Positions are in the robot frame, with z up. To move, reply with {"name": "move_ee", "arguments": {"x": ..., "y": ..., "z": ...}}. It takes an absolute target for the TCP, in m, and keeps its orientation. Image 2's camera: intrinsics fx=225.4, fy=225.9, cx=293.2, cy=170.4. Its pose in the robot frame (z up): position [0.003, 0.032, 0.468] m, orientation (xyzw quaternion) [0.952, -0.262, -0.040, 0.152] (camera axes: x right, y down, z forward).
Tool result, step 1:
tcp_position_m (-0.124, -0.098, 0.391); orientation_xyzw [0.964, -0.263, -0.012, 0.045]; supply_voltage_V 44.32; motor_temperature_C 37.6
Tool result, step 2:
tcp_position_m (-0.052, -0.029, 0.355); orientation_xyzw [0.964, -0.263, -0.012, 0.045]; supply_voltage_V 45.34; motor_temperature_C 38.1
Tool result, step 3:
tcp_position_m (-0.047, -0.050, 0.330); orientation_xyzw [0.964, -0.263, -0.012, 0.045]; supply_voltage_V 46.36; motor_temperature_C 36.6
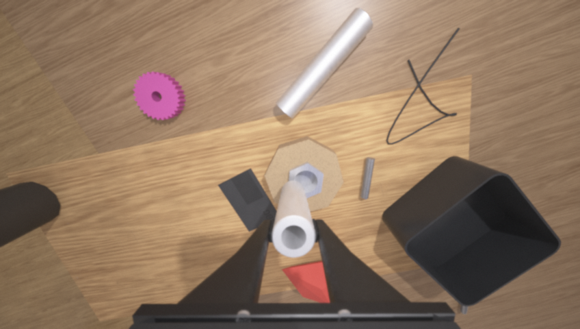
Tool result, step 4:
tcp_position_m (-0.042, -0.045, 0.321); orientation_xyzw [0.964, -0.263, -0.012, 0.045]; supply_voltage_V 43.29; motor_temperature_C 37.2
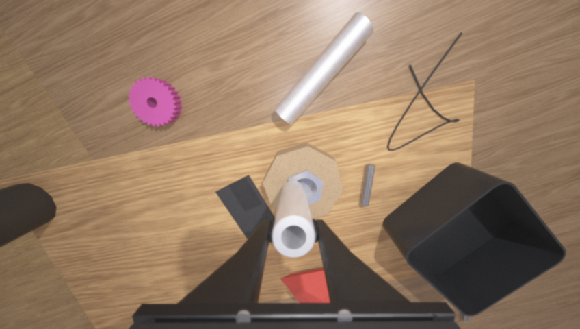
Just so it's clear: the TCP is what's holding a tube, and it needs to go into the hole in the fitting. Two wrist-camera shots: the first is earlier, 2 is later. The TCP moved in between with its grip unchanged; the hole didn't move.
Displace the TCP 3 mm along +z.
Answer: {"name": "move_ee", "arguments": {"x": -0.042, "y": -0.045, "z": 0.324}}

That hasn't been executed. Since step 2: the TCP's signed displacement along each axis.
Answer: (0.010, -0.016, -0.034)

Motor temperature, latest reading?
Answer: 37.2 C

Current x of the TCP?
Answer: -0.042 m
